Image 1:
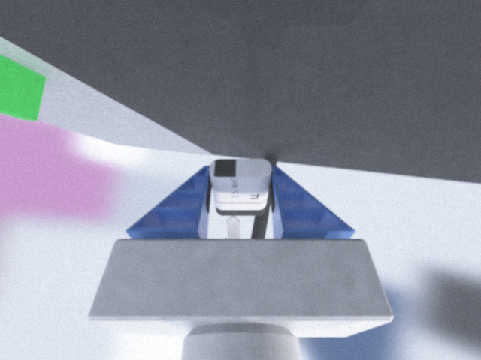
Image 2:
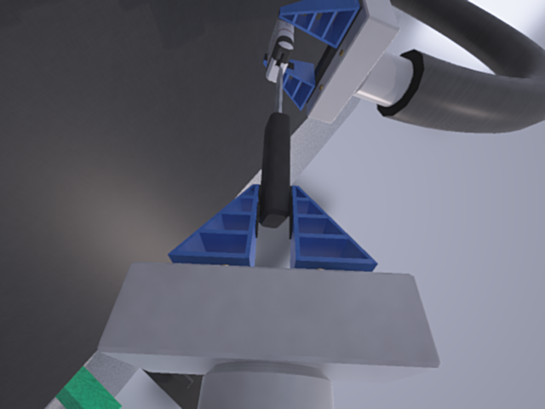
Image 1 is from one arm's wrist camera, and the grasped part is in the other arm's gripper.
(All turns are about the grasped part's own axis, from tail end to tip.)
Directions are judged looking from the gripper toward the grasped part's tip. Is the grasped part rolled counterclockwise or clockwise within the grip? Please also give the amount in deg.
clockwise, 17°

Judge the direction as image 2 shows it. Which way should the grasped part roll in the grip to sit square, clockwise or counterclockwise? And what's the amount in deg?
counterclockwise, 17°

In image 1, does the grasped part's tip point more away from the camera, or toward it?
toward
